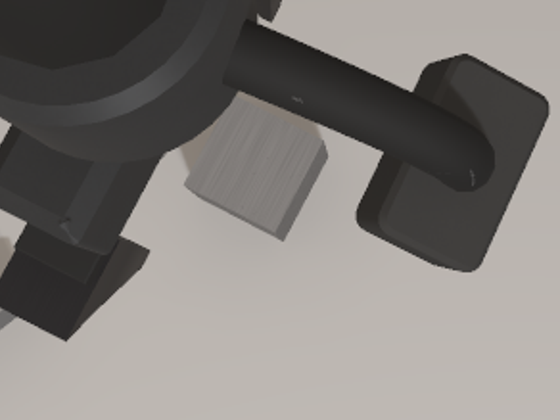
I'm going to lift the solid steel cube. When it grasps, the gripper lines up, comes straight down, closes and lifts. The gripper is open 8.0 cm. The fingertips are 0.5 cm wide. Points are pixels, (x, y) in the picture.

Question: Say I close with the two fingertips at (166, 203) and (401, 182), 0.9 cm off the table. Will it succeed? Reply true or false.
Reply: true
